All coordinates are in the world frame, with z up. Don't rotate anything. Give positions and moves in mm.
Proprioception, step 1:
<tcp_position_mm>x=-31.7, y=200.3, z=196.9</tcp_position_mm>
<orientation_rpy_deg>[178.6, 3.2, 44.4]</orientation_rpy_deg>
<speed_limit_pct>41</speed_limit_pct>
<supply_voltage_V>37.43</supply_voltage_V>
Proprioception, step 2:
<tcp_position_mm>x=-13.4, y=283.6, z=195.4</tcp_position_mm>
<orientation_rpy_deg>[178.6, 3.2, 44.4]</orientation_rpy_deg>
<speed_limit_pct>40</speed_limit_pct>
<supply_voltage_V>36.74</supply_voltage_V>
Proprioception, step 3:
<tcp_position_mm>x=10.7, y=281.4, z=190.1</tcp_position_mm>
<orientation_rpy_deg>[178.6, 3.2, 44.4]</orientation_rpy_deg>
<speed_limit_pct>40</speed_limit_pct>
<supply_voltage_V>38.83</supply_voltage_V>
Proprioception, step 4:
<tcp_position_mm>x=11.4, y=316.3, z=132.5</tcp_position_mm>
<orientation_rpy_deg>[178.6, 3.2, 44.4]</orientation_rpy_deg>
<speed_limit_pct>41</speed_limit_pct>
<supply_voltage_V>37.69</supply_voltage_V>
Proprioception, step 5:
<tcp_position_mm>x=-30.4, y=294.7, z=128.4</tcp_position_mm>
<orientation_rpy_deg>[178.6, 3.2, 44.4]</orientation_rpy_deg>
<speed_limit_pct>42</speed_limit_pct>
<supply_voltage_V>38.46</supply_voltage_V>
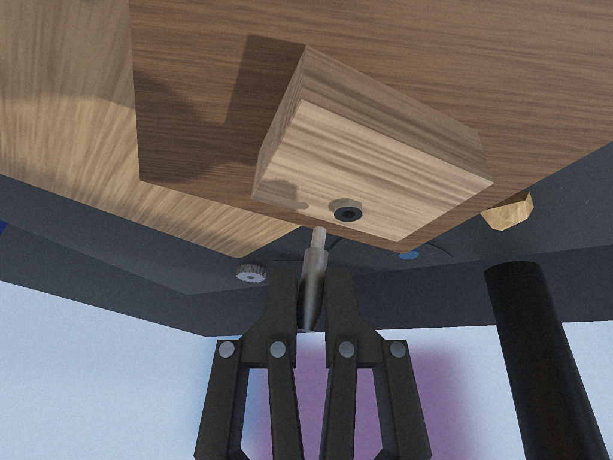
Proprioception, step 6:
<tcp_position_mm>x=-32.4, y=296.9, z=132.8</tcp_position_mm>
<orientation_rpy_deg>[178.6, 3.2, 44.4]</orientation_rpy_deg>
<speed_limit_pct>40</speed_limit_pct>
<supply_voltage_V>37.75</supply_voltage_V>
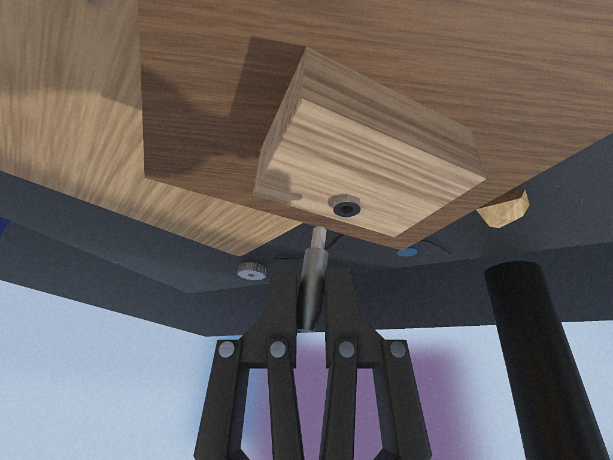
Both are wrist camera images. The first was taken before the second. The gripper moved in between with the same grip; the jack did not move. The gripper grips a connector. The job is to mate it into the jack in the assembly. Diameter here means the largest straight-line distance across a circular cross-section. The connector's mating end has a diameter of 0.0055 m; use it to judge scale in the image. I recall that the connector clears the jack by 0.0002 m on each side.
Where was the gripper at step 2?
x=-13.4, y=283.6, z=195.4
